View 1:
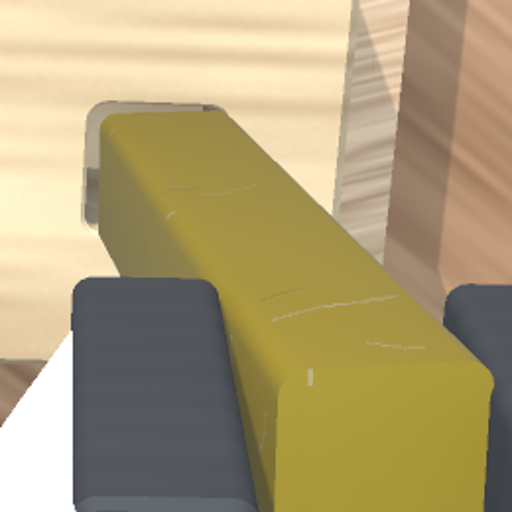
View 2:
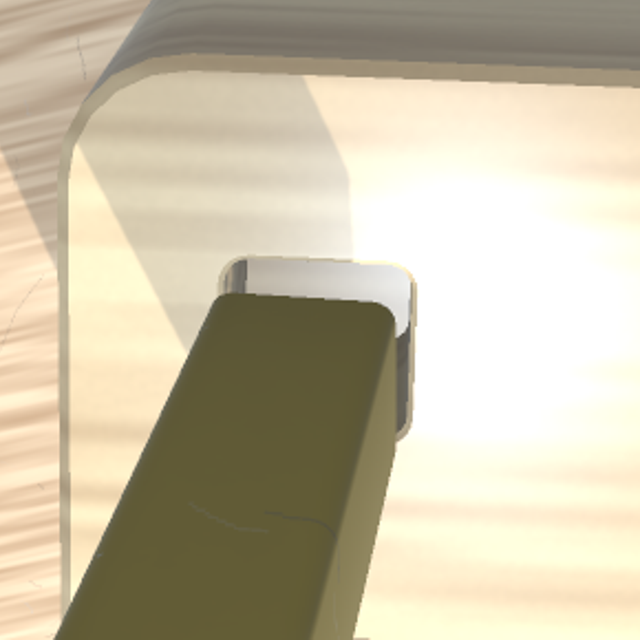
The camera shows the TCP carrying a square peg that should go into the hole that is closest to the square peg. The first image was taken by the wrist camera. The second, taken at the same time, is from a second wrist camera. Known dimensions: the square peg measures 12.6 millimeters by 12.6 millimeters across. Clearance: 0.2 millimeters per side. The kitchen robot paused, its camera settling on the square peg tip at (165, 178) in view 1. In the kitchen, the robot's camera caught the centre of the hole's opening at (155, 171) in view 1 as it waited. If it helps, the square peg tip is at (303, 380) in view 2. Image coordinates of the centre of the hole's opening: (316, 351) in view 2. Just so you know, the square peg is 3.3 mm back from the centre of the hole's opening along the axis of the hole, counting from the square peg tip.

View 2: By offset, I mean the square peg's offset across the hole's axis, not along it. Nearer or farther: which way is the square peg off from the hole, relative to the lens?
Farther

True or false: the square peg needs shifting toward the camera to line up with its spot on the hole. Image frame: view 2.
True

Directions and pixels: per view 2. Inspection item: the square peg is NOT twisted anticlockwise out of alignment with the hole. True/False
False

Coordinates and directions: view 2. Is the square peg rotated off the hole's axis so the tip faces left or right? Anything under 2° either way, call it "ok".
right

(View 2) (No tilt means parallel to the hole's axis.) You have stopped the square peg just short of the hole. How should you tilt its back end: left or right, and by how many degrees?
Right, 6°

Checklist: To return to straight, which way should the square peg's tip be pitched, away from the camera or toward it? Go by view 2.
The tip should be pitched 6° away from the camera.

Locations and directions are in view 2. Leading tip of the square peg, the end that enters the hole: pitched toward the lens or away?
Toward the lens
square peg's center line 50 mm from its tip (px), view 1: (335, 407)
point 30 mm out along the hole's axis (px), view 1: (191, 316)
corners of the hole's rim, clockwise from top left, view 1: (91, 104), (228, 108), (218, 237), (83, 233)
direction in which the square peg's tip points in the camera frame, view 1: [-0.16, -0.13, 0.98]
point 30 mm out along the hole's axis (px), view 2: (281, 592)
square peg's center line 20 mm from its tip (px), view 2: (241, 562)
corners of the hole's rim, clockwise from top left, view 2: (223, 259), (412, 267), (406, 441), (221, 433)
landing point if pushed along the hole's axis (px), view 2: (306, 359)
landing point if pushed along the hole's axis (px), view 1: (162, 165)
